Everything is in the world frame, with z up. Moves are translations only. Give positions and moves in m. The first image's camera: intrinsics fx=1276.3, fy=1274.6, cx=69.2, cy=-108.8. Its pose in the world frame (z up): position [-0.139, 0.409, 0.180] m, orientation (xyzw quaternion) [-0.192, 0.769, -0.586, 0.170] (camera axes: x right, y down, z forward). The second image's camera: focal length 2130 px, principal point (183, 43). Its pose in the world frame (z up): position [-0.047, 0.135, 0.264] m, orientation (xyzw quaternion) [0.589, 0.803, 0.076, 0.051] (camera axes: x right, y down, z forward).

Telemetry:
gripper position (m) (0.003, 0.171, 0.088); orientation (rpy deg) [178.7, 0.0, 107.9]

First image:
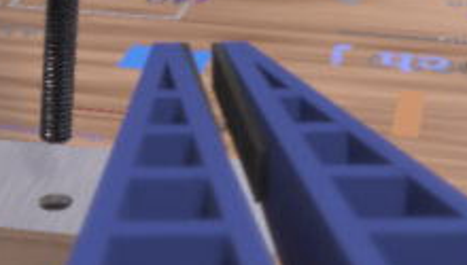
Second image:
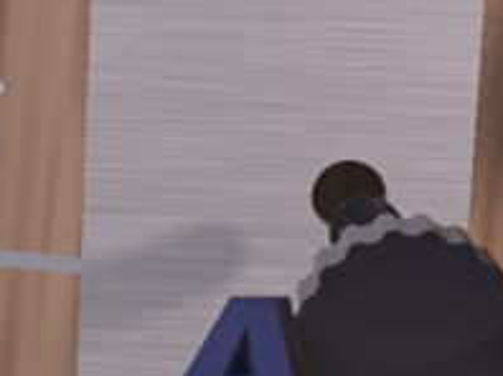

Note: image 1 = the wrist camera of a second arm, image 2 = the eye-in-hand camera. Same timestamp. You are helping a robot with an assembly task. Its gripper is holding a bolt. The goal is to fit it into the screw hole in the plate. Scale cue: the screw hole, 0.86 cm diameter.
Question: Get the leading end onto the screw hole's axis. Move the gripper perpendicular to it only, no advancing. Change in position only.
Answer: (0.001, 0.000, 0.000)
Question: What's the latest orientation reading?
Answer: [178.7, 0.0, 107.9]
